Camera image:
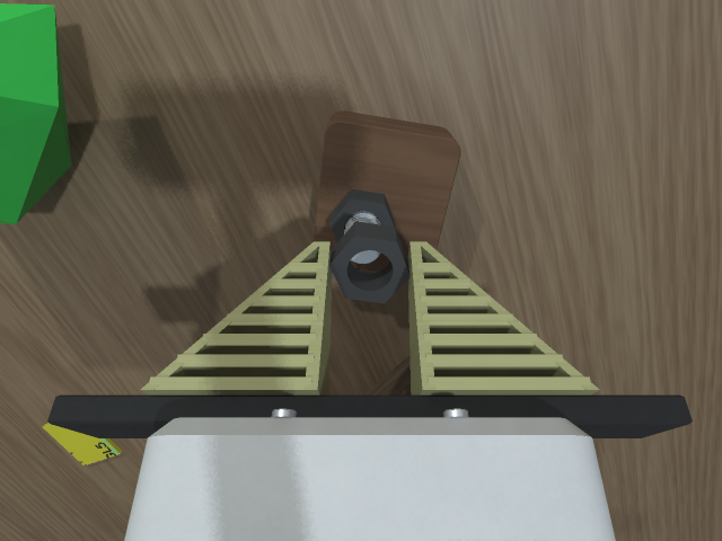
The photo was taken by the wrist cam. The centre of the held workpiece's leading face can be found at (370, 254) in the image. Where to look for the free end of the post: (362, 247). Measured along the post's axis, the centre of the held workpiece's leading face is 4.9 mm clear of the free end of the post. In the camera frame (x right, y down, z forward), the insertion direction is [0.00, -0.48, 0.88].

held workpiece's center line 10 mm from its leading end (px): (370, 270)
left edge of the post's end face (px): (343, 247)
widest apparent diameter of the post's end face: 39 px
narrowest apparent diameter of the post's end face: 35 px
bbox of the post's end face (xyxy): [343, 229, 382, 264]
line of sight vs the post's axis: 25°
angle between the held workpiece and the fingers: 33°
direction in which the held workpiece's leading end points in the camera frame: [0.00, -0.48, 0.88]
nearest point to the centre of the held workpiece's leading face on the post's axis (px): (362, 254)
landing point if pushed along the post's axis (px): (370, 247)
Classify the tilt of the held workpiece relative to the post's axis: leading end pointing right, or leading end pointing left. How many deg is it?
0°
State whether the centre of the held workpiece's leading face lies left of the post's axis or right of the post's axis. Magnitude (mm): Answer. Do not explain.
right, 2 mm
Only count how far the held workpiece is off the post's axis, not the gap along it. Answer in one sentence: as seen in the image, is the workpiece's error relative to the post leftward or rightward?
Its error is rightward.
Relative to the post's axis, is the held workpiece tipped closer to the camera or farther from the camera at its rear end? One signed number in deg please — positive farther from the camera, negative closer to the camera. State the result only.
0
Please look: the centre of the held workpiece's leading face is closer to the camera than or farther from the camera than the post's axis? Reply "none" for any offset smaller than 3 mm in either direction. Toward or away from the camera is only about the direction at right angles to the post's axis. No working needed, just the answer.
none
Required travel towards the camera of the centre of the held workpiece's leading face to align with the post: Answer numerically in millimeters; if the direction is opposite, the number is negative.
0
